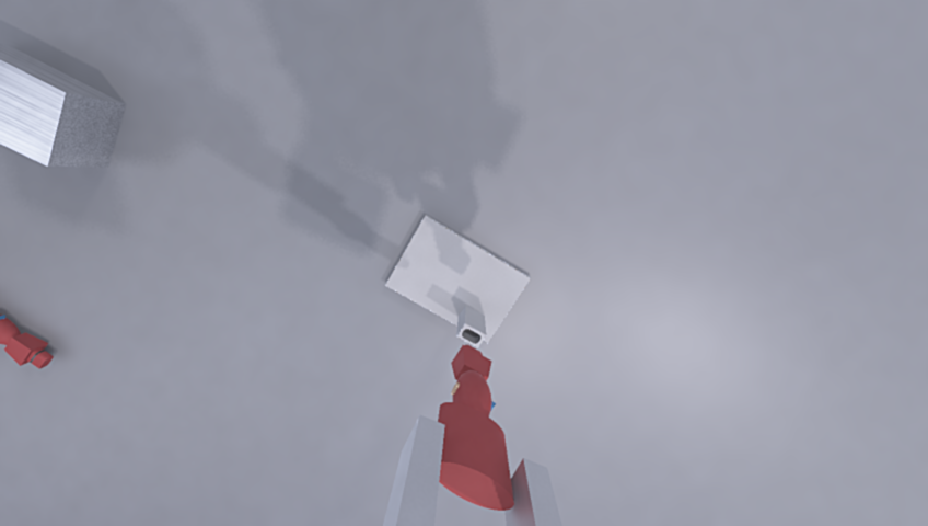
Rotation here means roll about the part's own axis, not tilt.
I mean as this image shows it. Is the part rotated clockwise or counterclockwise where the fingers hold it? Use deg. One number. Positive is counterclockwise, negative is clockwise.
-6
